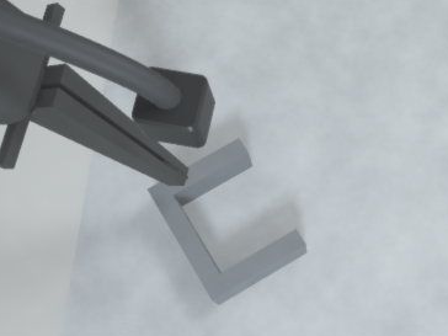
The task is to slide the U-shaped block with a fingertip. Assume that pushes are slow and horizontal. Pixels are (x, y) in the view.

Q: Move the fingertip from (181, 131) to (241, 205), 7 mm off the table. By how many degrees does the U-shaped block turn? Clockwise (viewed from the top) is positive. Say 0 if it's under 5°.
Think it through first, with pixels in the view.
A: In the view, it goes mostly down.
The center of mass is at (217, 228).
The push's line passes right of the center of mass.
Pushing down, right of the center of mass, turns it clockwise.
Answer: 22
